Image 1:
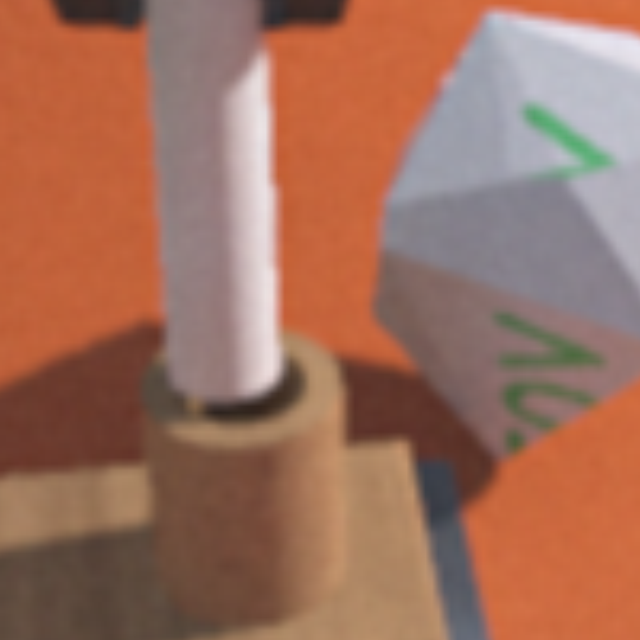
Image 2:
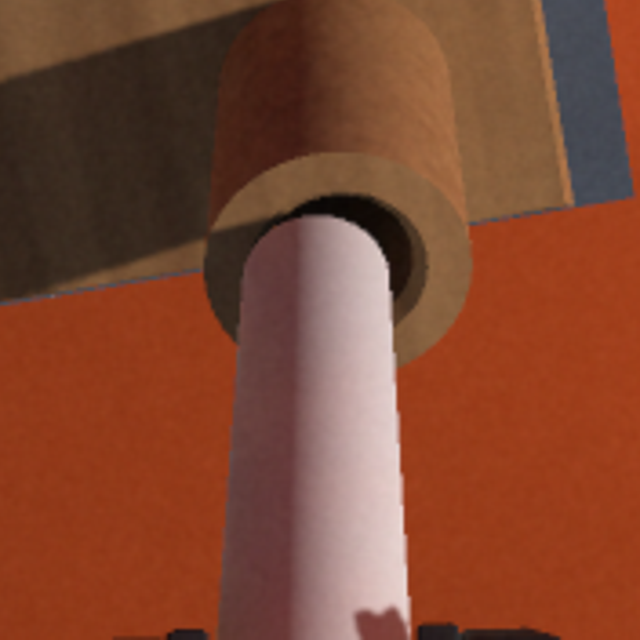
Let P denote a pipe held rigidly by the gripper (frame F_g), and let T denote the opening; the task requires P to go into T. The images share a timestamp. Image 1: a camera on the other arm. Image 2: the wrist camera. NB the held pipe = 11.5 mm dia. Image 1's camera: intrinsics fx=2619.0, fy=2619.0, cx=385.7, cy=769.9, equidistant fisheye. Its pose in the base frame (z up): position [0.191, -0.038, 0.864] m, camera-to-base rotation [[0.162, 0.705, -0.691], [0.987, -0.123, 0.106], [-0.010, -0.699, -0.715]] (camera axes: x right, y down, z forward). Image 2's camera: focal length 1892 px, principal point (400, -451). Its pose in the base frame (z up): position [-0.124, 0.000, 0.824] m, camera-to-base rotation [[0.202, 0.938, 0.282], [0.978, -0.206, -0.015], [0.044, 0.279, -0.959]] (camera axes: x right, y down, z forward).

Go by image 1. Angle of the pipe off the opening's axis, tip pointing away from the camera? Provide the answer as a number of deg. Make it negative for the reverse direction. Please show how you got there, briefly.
If it were straight, the pipe would be seen about 53° from end-on
It's seen about 58° from end-on
Its rear end leans 58 - 53 = 5° farther from the camera, so its tip points closer to the camera
So: -5
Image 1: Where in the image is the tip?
(223, 370)
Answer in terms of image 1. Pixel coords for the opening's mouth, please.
(240, 384)
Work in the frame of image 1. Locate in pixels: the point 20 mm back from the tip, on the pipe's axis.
(214, 204)
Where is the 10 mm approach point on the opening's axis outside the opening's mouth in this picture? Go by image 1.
(236, 307)
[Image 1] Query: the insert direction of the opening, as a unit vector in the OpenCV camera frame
[0.01, 0.70, 0.72]
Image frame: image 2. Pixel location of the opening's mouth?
(338, 269)
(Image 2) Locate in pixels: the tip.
(315, 282)
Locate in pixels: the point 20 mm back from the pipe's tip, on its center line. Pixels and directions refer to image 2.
(314, 452)
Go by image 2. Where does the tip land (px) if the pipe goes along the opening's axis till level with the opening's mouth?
(315, 268)
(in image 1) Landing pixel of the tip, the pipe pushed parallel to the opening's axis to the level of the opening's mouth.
(224, 383)
